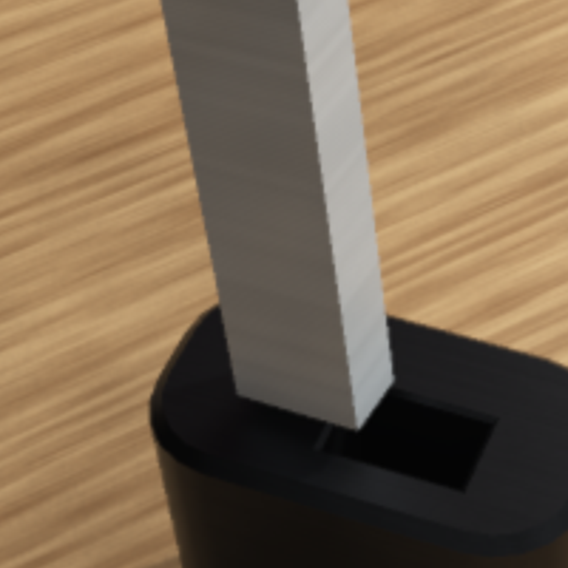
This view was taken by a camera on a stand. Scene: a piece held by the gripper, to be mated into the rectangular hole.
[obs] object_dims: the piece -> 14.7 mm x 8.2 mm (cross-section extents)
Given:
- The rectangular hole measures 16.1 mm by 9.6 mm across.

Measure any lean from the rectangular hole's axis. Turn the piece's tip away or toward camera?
away
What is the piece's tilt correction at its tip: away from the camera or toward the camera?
The tip needs 8° away from the camera.
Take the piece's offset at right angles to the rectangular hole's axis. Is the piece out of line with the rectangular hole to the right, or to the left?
left
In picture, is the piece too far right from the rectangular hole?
No
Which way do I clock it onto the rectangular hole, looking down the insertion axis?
Counterclockwise
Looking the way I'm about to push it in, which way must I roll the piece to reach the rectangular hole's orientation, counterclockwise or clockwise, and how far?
Counterclockwise, 5°.
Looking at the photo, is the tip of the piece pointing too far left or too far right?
It's pointing too far right.
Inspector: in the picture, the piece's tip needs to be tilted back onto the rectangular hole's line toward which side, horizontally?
Left
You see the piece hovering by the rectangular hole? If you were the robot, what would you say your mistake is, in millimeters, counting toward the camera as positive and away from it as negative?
-4.9 mm
